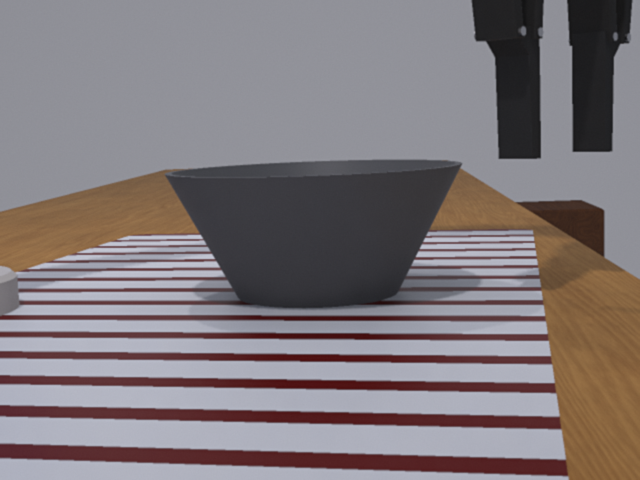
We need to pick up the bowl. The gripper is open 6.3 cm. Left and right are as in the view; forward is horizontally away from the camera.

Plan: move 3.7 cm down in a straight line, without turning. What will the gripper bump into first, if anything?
Nothing
